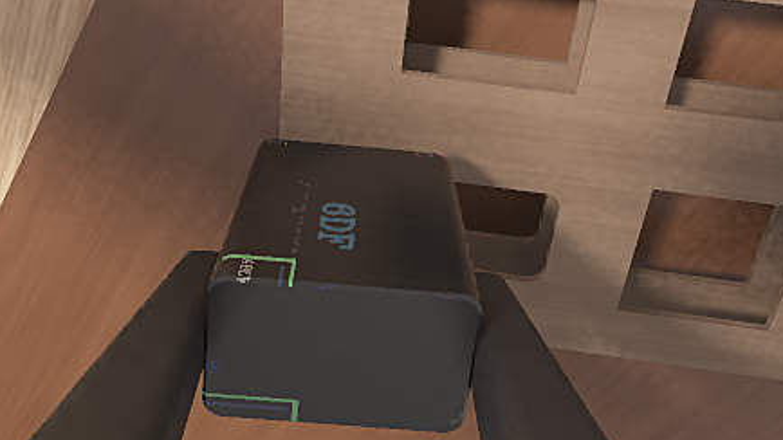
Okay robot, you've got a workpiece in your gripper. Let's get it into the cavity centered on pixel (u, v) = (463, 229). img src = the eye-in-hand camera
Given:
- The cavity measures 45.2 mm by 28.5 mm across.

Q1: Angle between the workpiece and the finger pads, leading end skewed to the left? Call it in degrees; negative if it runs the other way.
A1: -1
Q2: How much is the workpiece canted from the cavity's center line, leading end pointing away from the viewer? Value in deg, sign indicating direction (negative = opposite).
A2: 9
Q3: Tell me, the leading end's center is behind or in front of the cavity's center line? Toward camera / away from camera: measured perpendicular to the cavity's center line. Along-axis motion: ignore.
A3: in front
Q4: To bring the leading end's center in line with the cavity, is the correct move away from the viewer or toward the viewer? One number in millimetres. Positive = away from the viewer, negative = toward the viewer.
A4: 15.5
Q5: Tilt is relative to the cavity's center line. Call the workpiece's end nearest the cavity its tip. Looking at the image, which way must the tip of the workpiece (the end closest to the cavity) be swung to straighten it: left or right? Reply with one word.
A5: right
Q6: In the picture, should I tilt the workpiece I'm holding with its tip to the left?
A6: No
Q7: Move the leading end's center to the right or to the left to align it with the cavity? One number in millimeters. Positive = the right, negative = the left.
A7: 28.1
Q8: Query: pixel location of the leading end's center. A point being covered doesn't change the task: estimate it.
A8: (350, 198)
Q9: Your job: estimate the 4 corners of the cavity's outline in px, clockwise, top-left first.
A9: (380, 172), (562, 195), (542, 284), (371, 260)
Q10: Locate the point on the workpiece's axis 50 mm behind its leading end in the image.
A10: (340, 343)
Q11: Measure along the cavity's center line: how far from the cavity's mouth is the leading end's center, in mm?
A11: 13.4 mm
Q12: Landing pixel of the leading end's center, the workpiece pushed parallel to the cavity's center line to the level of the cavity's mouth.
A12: (358, 166)
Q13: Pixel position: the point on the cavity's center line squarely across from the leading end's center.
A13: (463, 265)
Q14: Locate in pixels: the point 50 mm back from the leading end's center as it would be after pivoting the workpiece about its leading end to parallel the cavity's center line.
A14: (309, 374)
